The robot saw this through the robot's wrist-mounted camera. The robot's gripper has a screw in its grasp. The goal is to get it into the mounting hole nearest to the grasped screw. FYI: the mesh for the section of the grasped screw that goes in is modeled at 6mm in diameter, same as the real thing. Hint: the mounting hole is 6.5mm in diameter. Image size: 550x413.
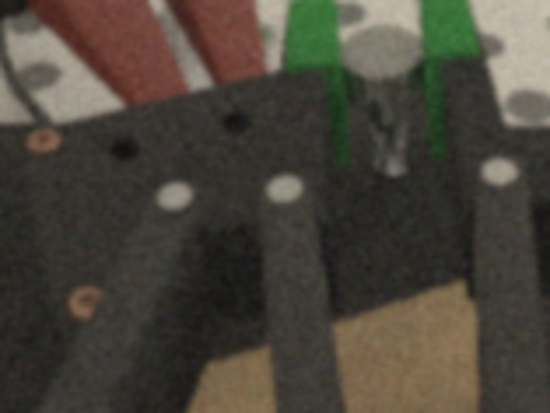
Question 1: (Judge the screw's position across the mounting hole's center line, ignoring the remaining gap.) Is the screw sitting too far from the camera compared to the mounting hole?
No
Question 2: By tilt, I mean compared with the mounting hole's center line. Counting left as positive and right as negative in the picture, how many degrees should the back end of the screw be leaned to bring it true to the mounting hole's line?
-6°
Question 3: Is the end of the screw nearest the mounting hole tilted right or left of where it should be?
right
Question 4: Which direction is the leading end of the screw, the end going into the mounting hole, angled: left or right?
right
